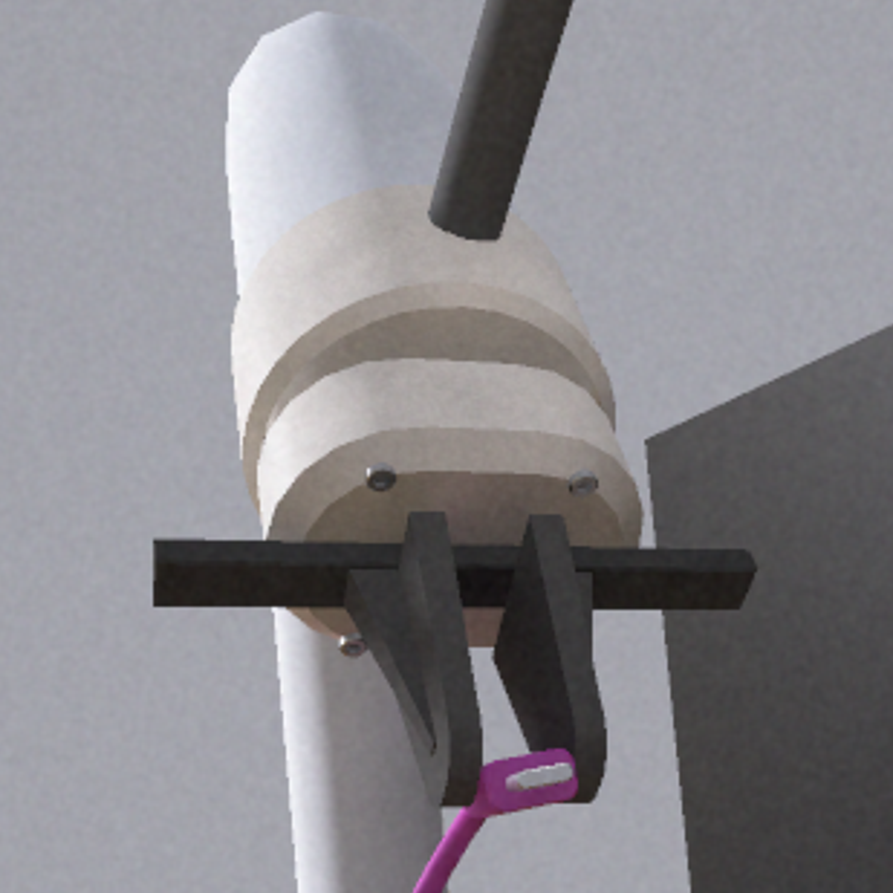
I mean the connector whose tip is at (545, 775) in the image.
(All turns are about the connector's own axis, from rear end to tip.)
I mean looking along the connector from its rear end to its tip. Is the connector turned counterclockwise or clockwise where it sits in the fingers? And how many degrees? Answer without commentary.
clockwise, 9°
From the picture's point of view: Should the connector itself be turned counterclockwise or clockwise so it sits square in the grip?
clockwise
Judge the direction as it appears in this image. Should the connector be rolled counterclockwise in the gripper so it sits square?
no
